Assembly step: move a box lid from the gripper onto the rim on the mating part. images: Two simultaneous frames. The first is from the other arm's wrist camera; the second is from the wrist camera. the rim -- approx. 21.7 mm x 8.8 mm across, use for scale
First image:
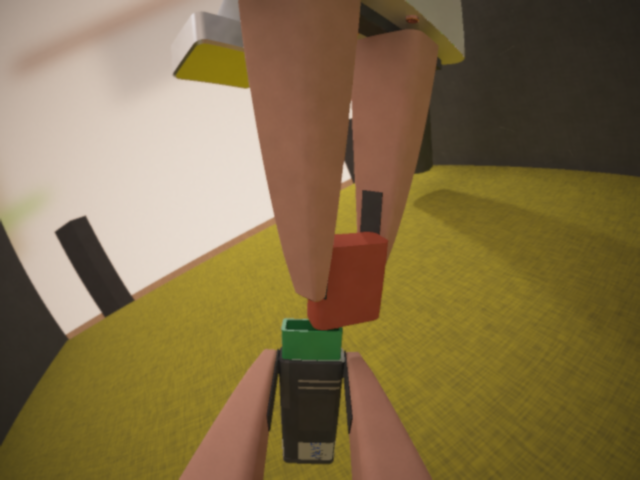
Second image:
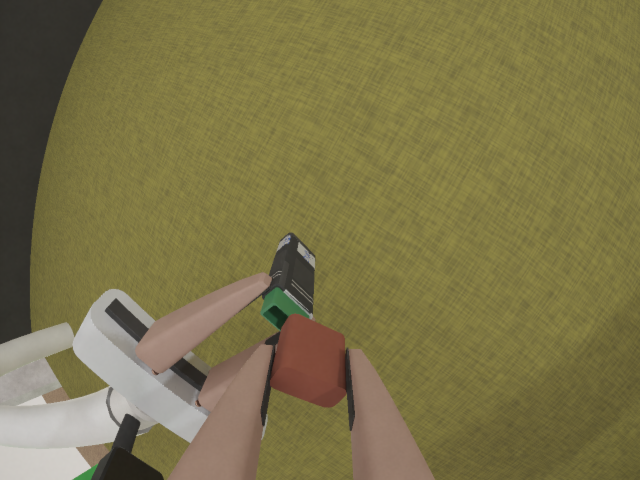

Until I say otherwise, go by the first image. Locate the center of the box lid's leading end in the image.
(343, 316)
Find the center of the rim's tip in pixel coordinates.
(312, 325)
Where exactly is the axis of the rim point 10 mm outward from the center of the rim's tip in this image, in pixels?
(313, 300)
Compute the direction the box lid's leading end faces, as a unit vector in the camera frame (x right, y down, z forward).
[-0.03, 0.95, 0.31]
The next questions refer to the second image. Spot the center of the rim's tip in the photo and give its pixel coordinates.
(284, 323)
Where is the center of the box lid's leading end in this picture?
(313, 334)
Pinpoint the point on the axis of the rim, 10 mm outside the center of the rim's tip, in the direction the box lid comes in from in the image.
(282, 338)
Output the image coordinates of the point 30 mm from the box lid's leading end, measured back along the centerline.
(308, 388)
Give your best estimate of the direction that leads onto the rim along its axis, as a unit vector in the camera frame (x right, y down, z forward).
[0.02, -0.37, 0.93]
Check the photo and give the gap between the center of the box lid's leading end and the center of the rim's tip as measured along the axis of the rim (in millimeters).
0.8 mm
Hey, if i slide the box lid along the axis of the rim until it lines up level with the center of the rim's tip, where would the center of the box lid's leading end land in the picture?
(313, 333)
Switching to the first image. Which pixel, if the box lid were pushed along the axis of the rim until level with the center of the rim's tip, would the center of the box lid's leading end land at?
(343, 318)
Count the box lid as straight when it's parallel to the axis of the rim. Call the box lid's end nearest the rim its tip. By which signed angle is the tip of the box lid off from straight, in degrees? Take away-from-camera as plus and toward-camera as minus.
+2.6°
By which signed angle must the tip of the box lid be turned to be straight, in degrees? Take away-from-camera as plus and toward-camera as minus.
-2.6°
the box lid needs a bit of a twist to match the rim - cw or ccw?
cw
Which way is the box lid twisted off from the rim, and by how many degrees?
Counterclockwise, 19.3°
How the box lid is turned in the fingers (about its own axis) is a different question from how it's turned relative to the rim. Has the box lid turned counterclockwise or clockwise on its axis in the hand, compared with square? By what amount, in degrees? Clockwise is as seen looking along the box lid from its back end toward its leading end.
Clockwise, 26.2°
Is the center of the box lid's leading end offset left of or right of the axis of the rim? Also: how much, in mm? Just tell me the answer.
Right, 11.2 mm
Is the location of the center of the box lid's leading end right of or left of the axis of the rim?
Right
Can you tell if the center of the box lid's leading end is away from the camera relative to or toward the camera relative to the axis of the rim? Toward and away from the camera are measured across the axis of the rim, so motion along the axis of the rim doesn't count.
Away
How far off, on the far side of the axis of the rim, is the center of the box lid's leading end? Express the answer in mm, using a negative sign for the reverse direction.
+6.3
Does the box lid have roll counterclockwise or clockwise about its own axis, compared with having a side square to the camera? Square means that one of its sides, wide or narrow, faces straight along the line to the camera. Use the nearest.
Counterclockwise
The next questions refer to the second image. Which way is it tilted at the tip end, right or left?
right
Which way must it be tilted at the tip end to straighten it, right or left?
left
